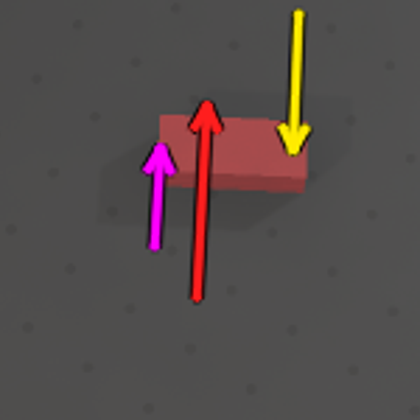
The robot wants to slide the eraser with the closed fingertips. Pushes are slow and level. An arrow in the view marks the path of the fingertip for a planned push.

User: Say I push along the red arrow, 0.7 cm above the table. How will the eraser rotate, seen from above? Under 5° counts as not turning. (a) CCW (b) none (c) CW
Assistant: c
